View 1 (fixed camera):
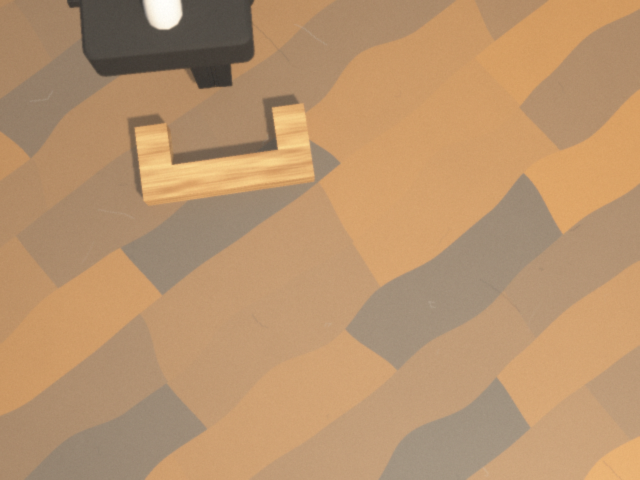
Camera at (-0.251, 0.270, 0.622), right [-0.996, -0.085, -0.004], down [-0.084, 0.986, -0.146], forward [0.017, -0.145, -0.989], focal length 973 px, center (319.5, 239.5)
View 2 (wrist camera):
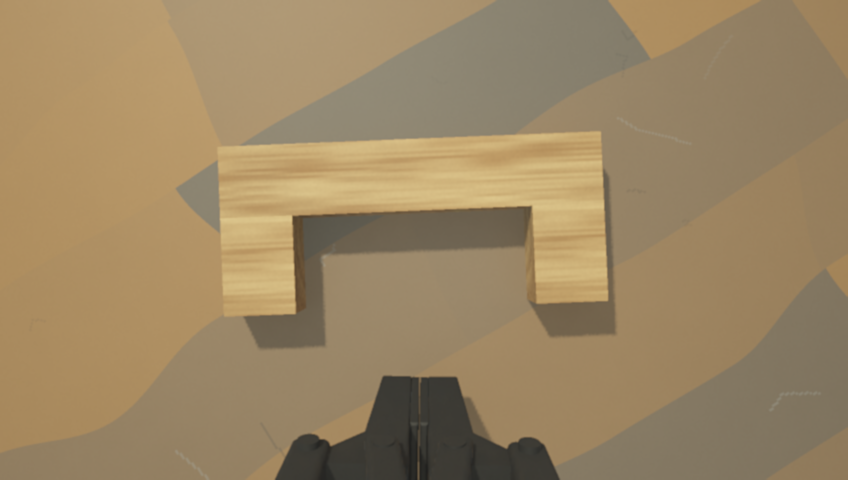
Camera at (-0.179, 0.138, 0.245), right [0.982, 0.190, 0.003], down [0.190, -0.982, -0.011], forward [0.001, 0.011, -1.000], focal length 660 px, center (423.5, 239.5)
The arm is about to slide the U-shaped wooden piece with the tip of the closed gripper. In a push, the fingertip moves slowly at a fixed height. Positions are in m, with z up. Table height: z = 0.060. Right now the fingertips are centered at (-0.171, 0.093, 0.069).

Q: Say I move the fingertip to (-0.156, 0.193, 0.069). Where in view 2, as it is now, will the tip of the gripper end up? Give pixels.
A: (545, 60)

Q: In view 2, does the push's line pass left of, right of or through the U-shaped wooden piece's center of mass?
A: Right of it

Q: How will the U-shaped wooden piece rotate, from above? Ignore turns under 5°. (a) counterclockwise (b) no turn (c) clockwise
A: a

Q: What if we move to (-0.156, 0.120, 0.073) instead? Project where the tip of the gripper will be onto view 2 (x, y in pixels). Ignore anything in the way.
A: (495, 329)
